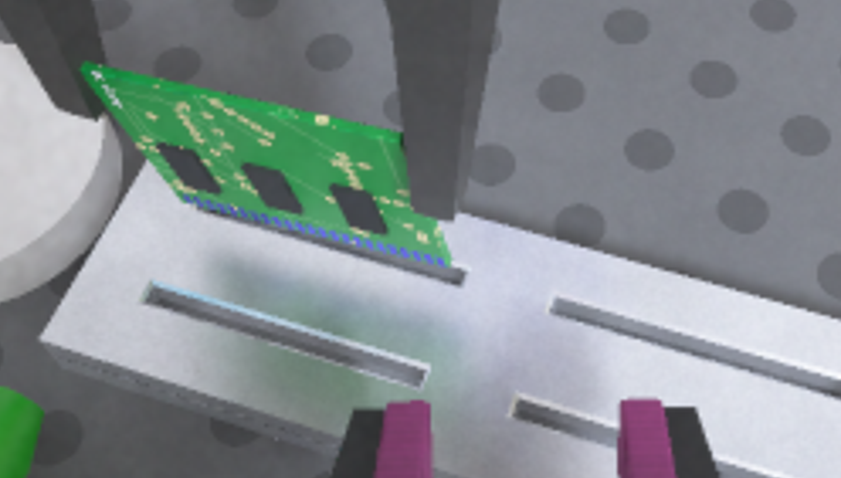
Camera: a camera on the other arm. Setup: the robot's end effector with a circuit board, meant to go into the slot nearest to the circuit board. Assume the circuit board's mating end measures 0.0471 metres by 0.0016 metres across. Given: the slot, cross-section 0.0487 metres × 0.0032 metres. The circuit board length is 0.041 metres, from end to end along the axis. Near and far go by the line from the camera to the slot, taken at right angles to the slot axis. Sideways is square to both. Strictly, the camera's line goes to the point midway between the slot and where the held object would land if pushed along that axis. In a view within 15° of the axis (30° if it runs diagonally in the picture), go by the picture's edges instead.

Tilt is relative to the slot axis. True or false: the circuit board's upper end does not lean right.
true
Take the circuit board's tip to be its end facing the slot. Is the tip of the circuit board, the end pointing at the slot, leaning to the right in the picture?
Yes
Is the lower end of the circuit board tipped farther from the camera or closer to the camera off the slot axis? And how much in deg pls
farther, 3°
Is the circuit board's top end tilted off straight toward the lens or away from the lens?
Toward the lens, 3 degrees.
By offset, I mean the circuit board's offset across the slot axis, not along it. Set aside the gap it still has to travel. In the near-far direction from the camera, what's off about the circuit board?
It's too near the camera.
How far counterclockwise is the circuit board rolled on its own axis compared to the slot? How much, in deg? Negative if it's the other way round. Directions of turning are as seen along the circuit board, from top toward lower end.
1
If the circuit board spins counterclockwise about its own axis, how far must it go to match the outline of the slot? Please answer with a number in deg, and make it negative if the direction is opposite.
-1
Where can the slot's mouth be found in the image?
[328, 237]
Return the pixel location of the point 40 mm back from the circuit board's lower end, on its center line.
[239, 105]
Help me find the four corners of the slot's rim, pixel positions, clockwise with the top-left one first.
[204, 192], [466, 268], [460, 285], [195, 207]
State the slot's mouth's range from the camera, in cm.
21.6 cm
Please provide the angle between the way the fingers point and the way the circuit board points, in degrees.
12°
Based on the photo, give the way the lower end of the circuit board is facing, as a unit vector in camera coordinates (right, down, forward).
[0.09, 0.50, 0.86]
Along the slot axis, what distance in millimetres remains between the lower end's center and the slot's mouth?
9.8 mm
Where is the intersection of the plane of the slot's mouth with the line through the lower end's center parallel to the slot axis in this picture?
[323, 259]
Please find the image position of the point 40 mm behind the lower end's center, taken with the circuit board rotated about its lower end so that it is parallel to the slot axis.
[266, 83]
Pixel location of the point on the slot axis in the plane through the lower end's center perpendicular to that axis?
[319, 207]
